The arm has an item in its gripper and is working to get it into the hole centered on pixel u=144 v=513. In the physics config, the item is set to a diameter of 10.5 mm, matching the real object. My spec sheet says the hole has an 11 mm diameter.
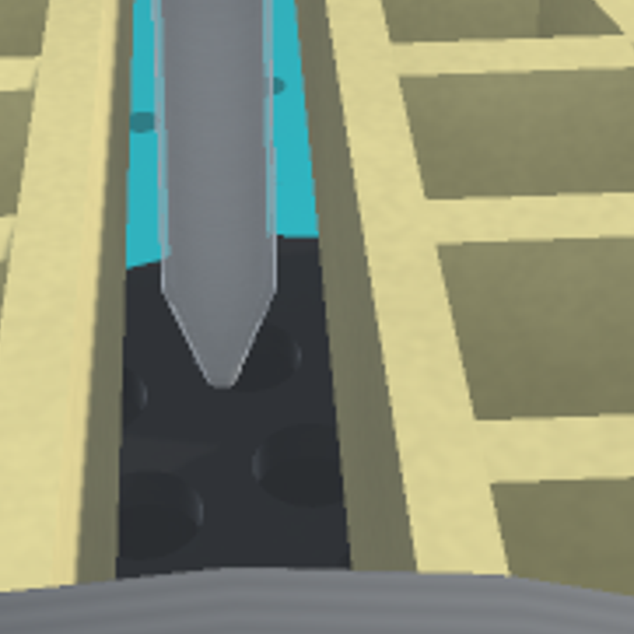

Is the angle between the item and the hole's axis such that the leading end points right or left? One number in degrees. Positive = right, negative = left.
-1
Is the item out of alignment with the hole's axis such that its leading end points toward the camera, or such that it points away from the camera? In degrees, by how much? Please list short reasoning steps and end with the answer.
If it were straight, the item would be seen about 51° from end-on
It's seen about 58° from end-on
Its top leans 58 - 51 = 7° away from the camera, so its leading end points toward the camera
Answer: Toward, 7°
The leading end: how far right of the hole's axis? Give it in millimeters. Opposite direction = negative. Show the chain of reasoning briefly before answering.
Leading end at (221, 379), hole at (144, 513)
Gap along the axis ≈ 12.6 mm
Pushed straight in, it lands at (225, 491)
Its miss has a component of 82.5 px right
Scale that way ≈ 10.76 px/mm
Offset = 82.5 / 10.76 = 7.7 mm
Answer: +7.7
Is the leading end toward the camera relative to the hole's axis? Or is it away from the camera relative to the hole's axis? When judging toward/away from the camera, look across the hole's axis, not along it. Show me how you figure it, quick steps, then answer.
Leading end at (221, 379), hole at (144, 513)
Gap along the axis ≈ 12.6 mm
Pushed straight in, it lands at (225, 491)
Its miss has a component of 16.9 px away from the camera
Scale that way ≈ 7.98 px/mm
Offset = 16.9 / 7.98 = 2.1 mm
Answer: Away
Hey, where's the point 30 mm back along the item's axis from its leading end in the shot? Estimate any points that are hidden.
(213, 71)
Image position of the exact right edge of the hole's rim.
(203, 510)
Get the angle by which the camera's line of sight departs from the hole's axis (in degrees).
48°
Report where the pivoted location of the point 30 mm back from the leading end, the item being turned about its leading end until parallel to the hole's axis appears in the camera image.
(211, 89)
